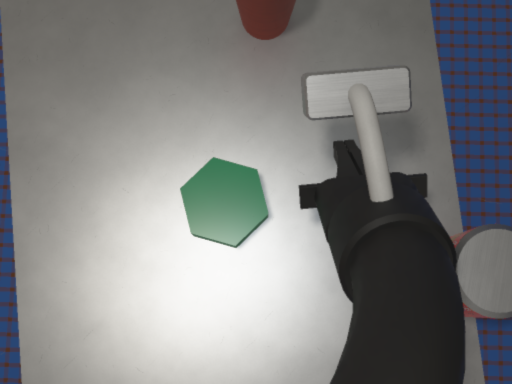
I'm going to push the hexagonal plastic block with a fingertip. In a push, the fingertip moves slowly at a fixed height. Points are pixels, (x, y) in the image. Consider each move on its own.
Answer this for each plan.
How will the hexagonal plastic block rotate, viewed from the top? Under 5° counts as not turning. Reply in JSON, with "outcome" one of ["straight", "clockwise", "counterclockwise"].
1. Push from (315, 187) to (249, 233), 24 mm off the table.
{"outcome": "clockwise"}
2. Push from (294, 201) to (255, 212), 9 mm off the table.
{"outcome": "clockwise"}
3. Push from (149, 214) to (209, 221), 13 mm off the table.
{"outcome": "counterclockwise"}
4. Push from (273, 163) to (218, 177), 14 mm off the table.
{"outcome": "counterclockwise"}
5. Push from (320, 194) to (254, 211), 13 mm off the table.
{"outcome": "clockwise"}
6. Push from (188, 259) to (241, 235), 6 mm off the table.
{"outcome": "counterclockwise"}
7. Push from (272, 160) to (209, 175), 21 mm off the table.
{"outcome": "counterclockwise"}
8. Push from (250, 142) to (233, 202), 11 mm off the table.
{"outcome": "clockwise"}
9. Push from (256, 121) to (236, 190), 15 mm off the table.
{"outcome": "clockwise"}
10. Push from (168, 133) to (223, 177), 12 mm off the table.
{"outcome": "clockwise"}
